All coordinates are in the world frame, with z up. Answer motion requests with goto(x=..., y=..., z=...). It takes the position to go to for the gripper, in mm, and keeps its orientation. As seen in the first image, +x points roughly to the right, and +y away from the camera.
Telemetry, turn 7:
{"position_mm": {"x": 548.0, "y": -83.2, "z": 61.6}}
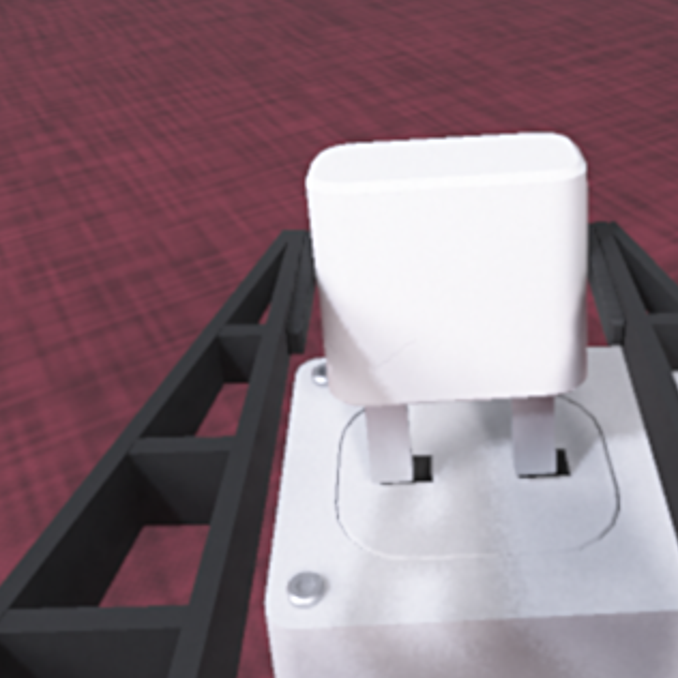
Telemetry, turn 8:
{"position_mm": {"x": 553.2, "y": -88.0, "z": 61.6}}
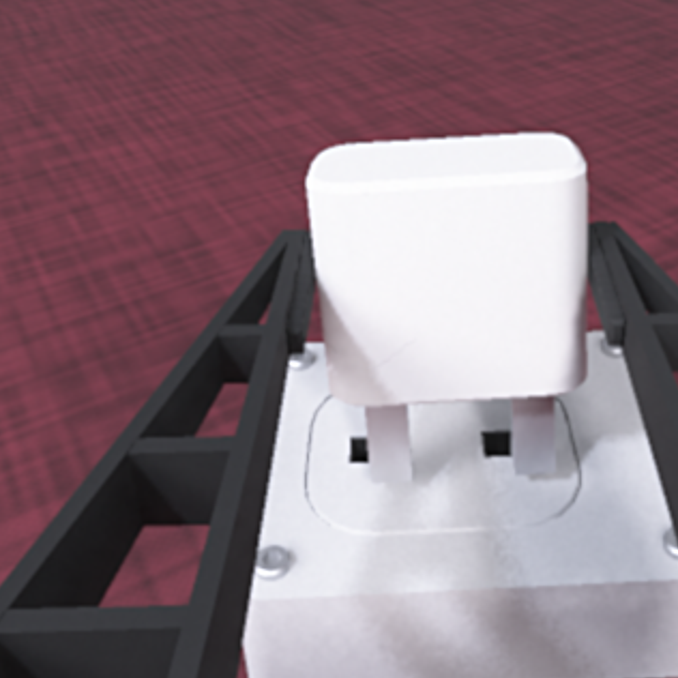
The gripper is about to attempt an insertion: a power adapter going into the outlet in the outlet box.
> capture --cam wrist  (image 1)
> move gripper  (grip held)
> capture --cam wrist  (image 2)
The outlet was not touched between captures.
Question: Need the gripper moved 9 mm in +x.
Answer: goto(x=562.2, y=-88.0, z=61.6)
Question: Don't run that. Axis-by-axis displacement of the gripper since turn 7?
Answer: {"x": 5.2, "y": -4.8, "z": 0.0}
